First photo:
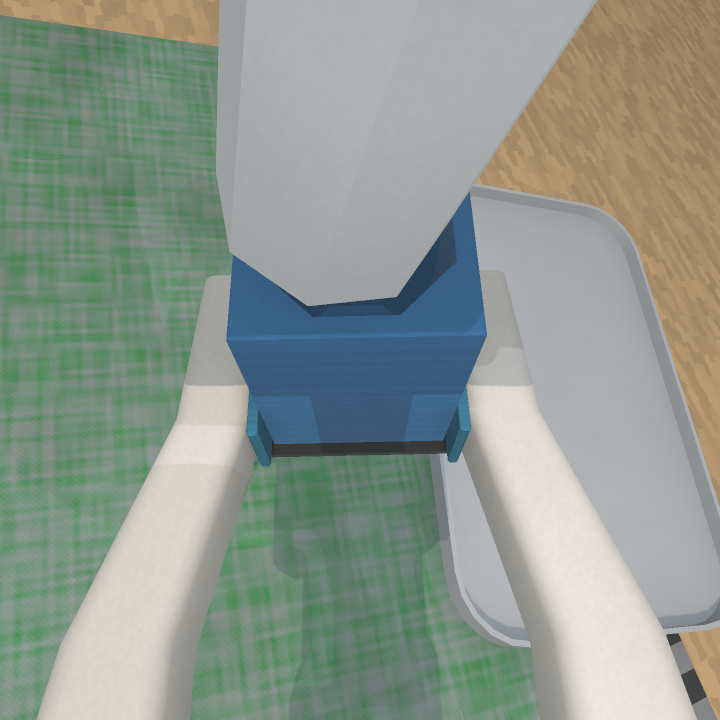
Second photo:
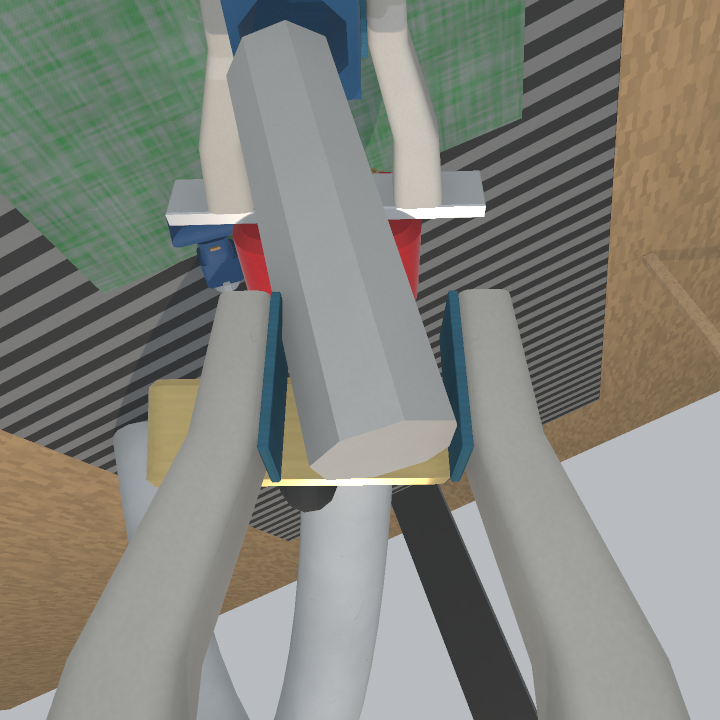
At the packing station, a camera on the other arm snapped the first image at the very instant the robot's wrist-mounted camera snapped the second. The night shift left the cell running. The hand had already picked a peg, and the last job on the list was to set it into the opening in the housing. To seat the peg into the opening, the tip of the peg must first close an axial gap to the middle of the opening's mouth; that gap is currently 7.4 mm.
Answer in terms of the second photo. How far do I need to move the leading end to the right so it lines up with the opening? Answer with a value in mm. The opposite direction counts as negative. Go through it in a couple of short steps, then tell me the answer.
Leading end at [282, 74], opening at [294, 45]
Gap along the axis ≈ 7.4 mm
Pushed straight in, it lands at [284, 55]
Its miss has a component of 8.7 px to the left
Scale that way ≈ 4.33 px/mm
Offset = 8.7 / 4.33 = 2.0 mm
=> +2.0
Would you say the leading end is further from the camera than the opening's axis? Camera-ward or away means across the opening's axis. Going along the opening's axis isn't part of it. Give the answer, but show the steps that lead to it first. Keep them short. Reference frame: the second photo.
The second photo: leading end at [282, 74], opening at [294, 45]
The first photo: leading end at [330, 205], opening at [354, 228]
Let g be the gap along the axis, d the offset away from the second photo's camera, and s the offset to the right in the second photo
s ≈ -2.0 mm
In the second photo it looks 6.2 mm out along the axis: 0.53 g + 0.85 d + 0.01 s = 6.2
In the first photo it looks 2.6 mm out along the axis: 0.6 g - 0.78 d - 0.18 s = 2.6
Solving: g = 7.3 mm, d = 2.8 mm
=> yes
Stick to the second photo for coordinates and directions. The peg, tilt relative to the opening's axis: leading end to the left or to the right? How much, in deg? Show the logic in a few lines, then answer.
Leading end at [282, 74]
50 mm back along its center line: [329, 243]
If it were straight, that would be at [265, 238]
The difference has a component of 64.8 px to the right
At about 5.29 px/mm, that's 64.8 / 5.29 = 12.2 mm
Its rear end leans asin(12.2 / 50) = 14° that way, so its leading end points to the left
=> left, 14°
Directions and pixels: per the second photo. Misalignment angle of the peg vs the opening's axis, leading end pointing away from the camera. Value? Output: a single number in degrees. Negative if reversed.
-1
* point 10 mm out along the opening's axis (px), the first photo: [353, 172]
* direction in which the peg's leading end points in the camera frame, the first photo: [-0.23, 0.34, 0.91]
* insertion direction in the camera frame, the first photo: [0.00, 0.41, 0.91]
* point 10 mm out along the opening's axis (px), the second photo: [292, 72]
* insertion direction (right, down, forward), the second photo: [0.00, -0.86, 0.51]
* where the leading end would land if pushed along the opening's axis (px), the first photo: [333, 243]
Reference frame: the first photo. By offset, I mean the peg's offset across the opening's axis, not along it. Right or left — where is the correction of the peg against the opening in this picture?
Right
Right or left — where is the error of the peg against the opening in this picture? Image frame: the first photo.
Left
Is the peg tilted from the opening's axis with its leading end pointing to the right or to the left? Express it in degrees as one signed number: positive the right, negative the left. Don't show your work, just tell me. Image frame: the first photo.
-13
